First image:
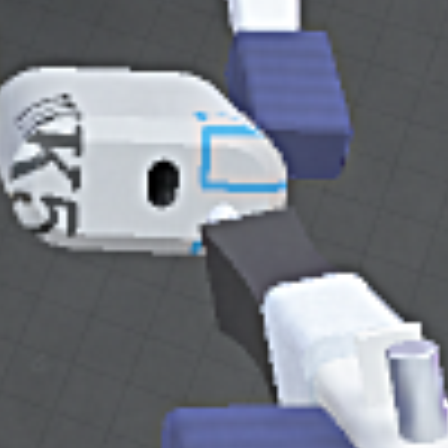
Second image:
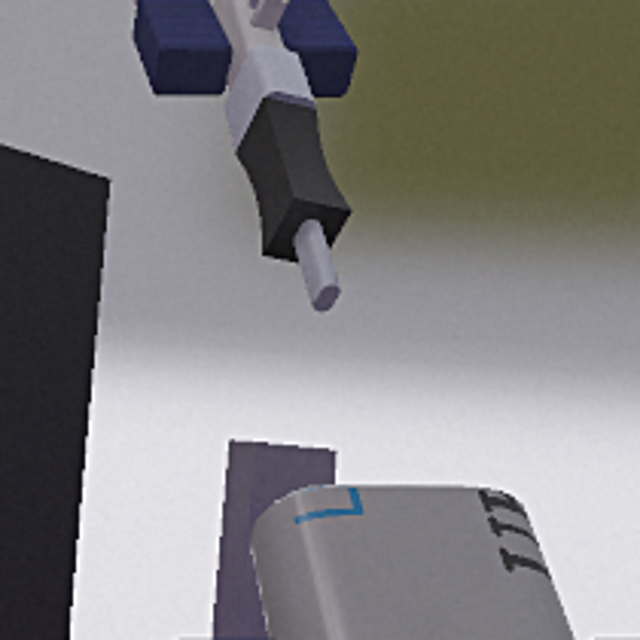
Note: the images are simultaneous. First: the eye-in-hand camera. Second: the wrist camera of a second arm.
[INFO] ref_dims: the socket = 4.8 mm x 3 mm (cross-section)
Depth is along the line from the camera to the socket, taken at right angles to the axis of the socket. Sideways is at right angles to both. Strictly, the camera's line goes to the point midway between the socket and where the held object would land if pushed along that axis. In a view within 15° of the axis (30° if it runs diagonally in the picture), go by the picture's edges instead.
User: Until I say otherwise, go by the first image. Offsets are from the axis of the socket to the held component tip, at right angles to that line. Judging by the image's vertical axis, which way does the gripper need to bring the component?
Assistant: Down
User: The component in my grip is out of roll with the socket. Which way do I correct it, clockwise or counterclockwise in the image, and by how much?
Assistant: Clockwise, by 15°.
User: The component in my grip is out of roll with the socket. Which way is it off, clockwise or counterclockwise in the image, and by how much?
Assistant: Counterclockwise, by 15°.
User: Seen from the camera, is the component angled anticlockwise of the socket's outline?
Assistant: Yes
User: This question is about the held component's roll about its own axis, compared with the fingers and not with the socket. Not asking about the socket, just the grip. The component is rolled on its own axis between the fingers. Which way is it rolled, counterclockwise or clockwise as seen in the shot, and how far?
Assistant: Counterclockwise, 12°
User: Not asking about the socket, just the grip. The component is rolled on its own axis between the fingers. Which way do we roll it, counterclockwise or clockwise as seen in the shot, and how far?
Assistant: Clockwise, 12°
